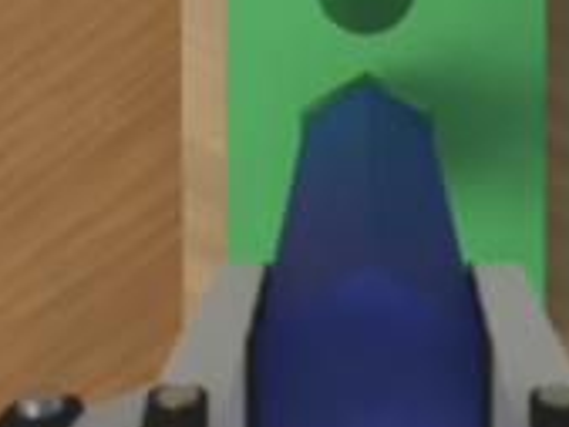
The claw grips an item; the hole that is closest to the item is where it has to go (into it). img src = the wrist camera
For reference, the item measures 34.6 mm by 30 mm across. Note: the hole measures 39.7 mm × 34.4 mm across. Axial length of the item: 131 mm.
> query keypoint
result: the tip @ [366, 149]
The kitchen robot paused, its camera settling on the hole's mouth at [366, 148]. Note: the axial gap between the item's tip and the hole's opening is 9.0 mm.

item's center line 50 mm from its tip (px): [367, 210]
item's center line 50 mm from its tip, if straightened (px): [367, 210]
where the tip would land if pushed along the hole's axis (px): [366, 140]
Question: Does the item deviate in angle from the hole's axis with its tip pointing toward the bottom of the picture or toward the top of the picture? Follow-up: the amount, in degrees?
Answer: 0 degrees
